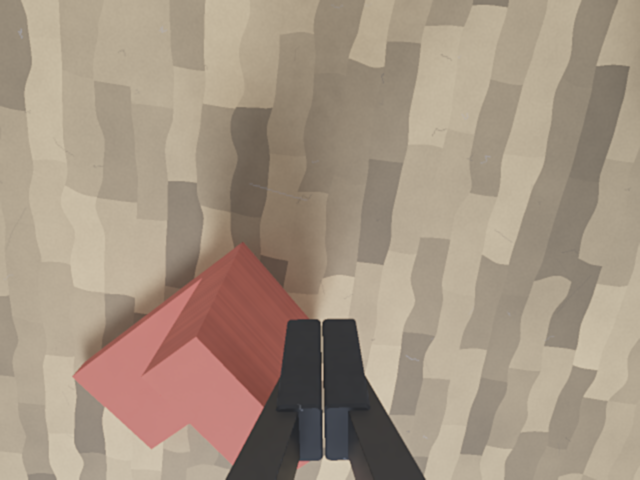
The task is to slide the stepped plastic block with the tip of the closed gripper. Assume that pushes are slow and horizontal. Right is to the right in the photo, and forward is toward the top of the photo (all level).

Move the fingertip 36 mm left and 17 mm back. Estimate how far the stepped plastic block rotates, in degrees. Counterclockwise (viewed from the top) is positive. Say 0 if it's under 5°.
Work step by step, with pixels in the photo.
The push goes from [321, 340] to [187, 396].
In the photo, it goes mostly left.
The center of mass is at [221, 351]. Projected to the push's height, it's at [192, 431].
The push's line passes above the center of mass.
Pushing left, above the center of mass, turns it counterclockwise.
Answer: 21
